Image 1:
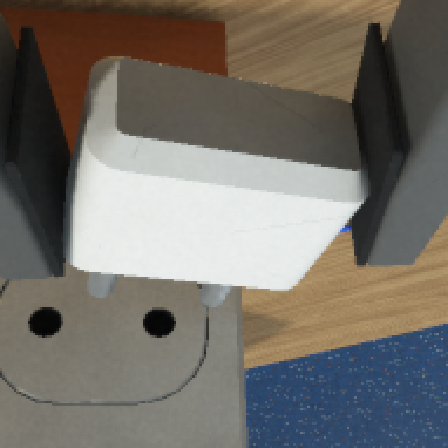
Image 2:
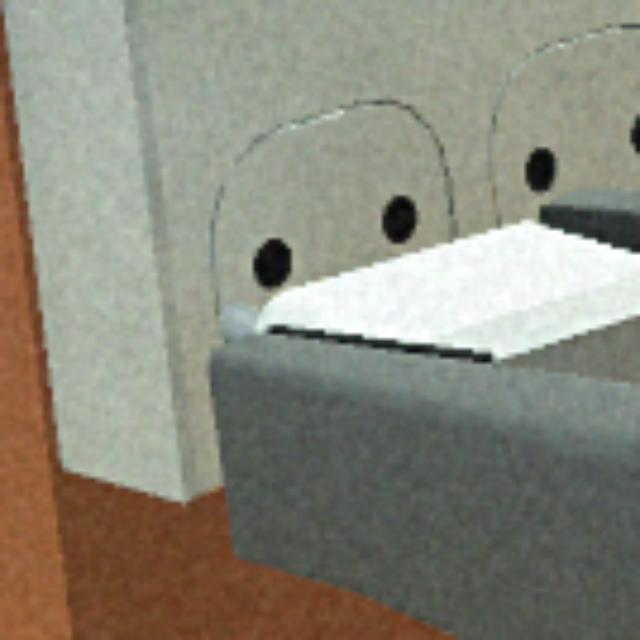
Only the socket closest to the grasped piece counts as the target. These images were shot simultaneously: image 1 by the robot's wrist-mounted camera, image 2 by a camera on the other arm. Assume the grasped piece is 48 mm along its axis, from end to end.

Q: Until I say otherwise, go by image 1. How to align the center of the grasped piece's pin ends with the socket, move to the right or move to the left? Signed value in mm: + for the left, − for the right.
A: 9.1
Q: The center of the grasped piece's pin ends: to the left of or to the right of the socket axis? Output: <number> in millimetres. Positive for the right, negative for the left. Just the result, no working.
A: 9.1
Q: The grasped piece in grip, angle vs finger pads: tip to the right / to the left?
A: left
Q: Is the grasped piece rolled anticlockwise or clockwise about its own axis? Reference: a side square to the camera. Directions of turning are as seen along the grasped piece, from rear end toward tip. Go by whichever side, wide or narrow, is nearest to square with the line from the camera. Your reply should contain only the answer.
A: anticlockwise
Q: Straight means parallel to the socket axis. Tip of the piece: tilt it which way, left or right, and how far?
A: 12° to the right
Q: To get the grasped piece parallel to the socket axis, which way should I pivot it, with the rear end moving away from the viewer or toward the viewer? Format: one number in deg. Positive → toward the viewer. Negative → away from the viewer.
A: 0
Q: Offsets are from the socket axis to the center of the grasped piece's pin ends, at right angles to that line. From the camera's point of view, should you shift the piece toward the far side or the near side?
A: The near side
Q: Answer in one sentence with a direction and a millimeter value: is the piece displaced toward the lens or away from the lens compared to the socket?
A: It is displaced 2.8 mm away from the lens.
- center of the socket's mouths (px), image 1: [103, 322]
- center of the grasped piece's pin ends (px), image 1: [156, 292]
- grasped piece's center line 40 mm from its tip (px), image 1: [224, 153]
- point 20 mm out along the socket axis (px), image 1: [96, 268]
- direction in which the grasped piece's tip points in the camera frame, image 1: [-0.34, 0.49, 0.80]
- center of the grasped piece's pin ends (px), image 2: [311, 298]
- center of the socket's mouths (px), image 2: [337, 241]
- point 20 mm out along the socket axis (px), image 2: [464, 261]
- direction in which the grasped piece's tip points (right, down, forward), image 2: [-0.54, -0.03, 0.84]
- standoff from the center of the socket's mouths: 4.9 mm
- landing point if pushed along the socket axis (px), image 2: [281, 293]
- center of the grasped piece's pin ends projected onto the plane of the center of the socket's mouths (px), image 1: [155, 304]
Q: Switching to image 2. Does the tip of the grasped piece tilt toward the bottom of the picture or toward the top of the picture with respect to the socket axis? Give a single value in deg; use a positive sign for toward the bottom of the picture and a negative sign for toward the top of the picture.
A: -5
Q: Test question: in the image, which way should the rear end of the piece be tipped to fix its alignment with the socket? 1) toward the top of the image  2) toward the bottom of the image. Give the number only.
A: 1
